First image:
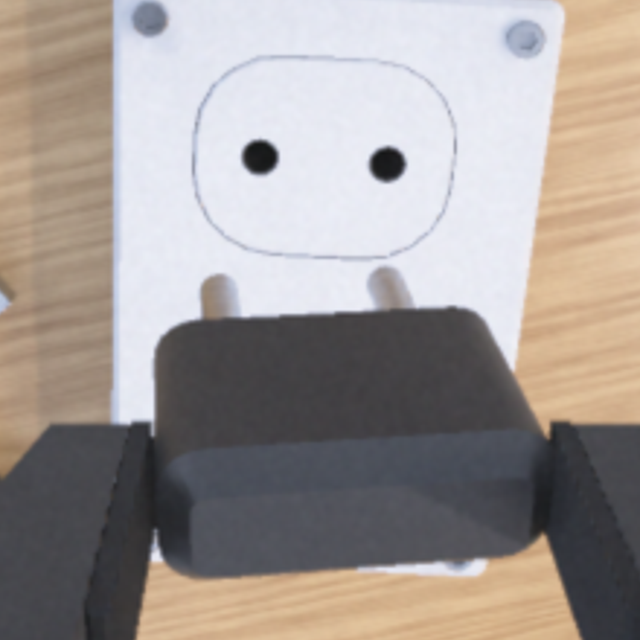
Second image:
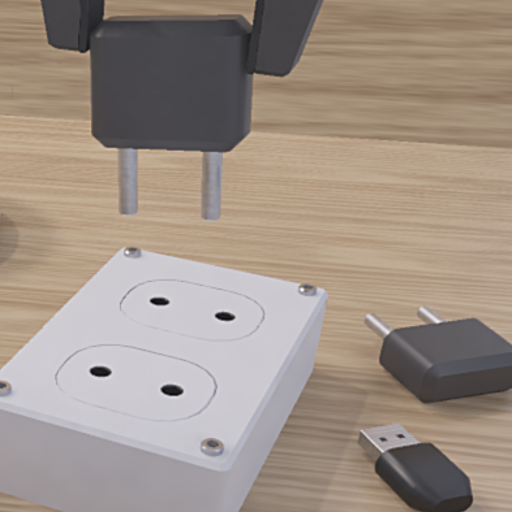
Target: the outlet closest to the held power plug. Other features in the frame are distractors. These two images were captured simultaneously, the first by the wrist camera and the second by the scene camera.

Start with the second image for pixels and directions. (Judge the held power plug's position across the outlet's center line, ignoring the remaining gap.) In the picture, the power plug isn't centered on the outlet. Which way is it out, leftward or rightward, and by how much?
Rightward, 4 mm

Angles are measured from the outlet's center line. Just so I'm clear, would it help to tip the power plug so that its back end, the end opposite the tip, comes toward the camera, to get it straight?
Yes

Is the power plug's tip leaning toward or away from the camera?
It's leaning toward the camera.

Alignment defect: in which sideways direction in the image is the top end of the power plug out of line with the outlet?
Left
